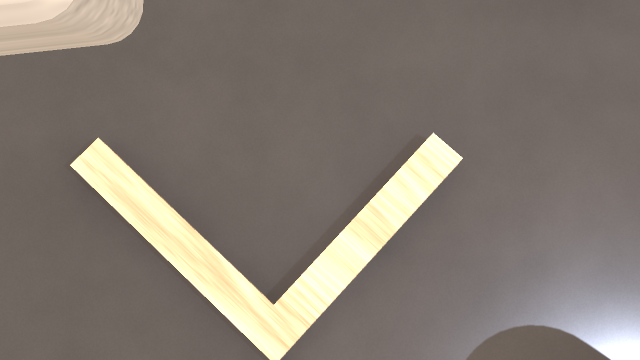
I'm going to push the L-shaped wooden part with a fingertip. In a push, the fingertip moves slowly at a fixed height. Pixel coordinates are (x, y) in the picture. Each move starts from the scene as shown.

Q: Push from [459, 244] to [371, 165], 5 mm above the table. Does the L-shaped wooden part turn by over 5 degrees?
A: Yes.

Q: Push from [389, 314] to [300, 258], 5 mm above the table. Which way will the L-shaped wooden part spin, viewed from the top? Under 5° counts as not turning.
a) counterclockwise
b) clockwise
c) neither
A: c

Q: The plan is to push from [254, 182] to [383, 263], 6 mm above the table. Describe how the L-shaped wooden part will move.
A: It slides, and turns clockwise by about 10° (seen from above).
